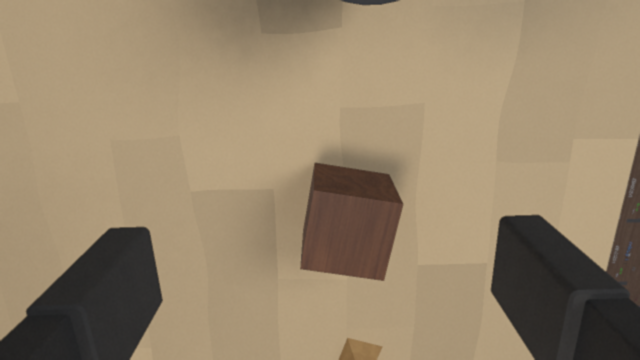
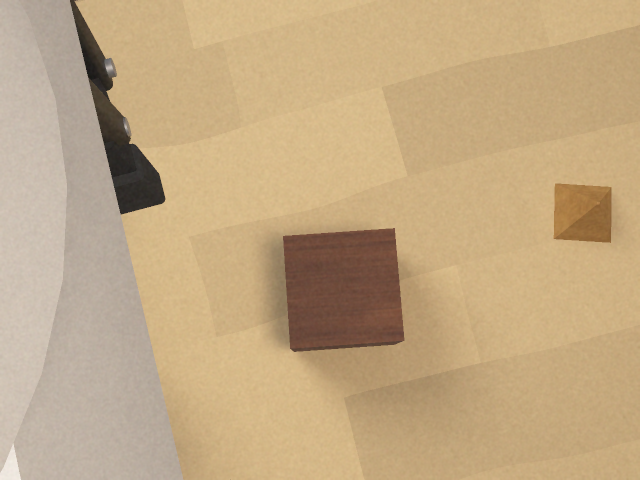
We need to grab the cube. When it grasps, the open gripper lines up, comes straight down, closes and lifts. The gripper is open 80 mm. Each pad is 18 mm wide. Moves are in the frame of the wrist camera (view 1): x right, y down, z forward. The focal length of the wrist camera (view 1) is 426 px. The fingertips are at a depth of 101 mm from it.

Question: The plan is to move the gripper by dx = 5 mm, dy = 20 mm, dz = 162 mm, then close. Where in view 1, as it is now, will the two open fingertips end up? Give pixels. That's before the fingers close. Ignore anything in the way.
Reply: (266, 244) and (395, 241)

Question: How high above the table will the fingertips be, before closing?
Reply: 28 mm

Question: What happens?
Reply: It's held firmly, and lifts cleanly.

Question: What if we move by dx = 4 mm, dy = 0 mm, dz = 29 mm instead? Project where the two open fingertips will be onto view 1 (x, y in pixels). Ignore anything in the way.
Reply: (205, 246) and (467, 238)

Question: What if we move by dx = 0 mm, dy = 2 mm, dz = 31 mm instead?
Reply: (195, 253) and (453, 245)

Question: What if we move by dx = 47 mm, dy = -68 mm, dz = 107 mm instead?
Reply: (337, 82) and (500, 77)

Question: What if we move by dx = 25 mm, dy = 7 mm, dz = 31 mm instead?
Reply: (274, 267) and (532, 260)
